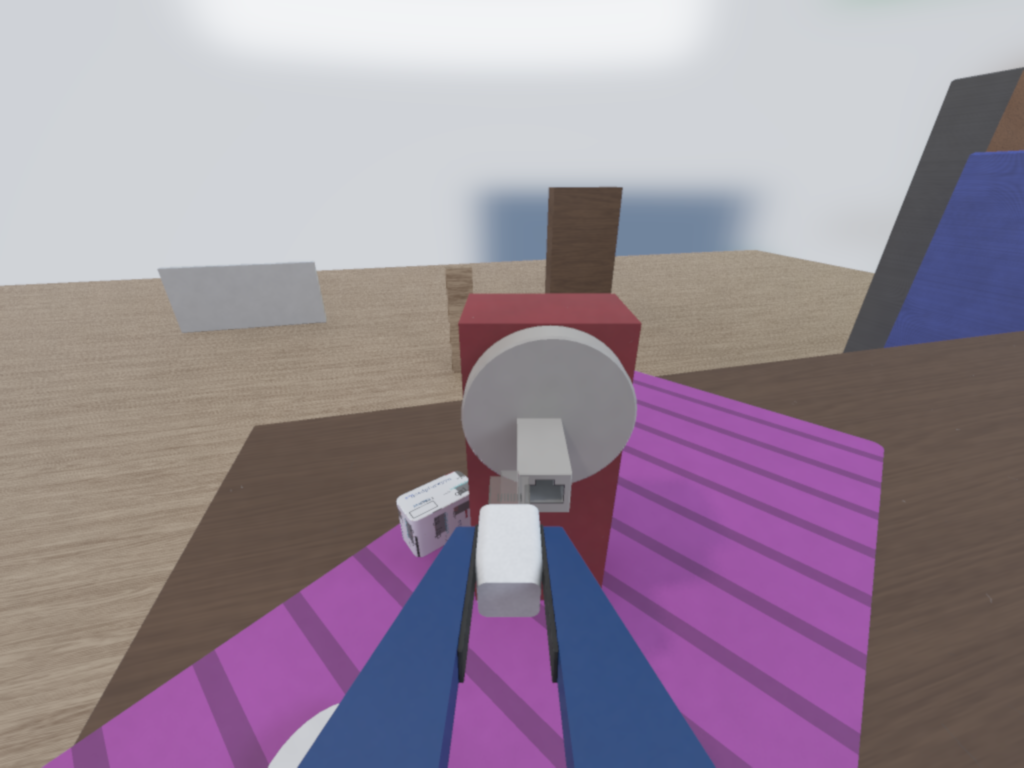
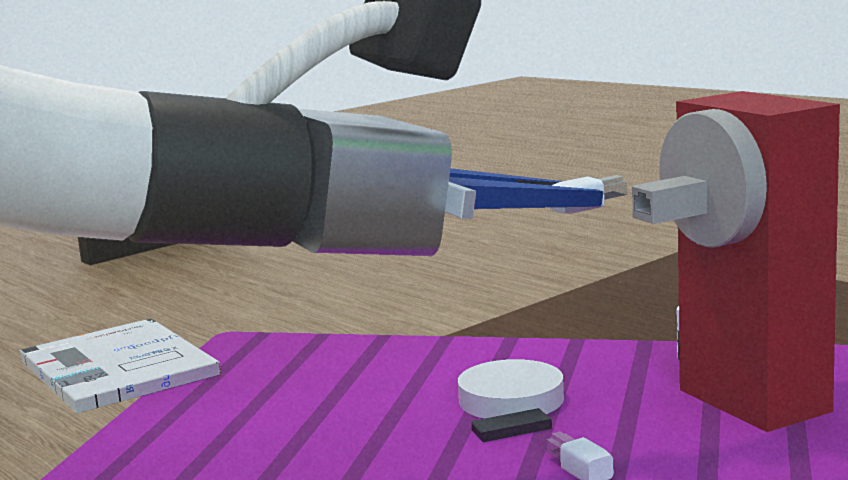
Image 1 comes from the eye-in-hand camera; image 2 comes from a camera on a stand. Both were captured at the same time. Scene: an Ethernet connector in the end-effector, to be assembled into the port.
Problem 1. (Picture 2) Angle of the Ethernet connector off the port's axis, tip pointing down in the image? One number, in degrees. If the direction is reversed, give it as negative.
-1.1
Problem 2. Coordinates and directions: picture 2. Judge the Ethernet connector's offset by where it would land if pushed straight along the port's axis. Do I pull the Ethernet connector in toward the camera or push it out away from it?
Pull it in toward the camera, 8.6 mm.
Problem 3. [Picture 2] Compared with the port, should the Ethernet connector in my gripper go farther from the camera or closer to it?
It should go closer to the camera.
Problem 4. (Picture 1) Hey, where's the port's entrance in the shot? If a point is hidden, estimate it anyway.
(544, 494)
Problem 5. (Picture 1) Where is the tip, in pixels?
(509, 484)
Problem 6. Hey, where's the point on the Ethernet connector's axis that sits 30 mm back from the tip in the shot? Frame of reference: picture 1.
(509, 569)
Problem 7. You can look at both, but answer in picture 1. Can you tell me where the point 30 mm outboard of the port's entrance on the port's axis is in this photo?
(552, 574)
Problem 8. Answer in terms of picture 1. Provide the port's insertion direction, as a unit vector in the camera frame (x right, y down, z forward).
[0.00, -0.45, 0.89]
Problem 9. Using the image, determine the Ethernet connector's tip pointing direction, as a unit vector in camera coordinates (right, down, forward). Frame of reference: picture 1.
[0.00, -0.47, 0.88]
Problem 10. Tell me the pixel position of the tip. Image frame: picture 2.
(620, 186)
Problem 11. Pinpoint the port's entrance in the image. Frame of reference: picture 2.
(642, 204)
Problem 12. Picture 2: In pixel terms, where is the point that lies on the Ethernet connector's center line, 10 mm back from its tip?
(604, 189)
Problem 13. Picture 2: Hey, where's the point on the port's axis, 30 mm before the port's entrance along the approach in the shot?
(591, 214)
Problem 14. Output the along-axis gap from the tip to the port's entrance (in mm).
4.6 mm
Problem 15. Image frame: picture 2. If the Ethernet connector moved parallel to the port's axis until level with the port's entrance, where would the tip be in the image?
(628, 185)
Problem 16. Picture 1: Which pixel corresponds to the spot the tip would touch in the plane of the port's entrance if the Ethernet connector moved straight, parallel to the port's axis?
(509, 474)
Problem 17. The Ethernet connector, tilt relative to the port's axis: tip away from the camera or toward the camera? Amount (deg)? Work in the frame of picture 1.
toward, 1.1 degrees
